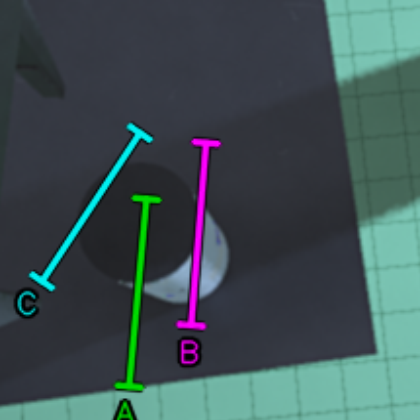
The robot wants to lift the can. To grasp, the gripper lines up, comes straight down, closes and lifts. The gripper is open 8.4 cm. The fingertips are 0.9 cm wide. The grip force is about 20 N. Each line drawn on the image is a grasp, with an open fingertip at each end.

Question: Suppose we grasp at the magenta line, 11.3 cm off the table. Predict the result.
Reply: It slips out as the fingers close.
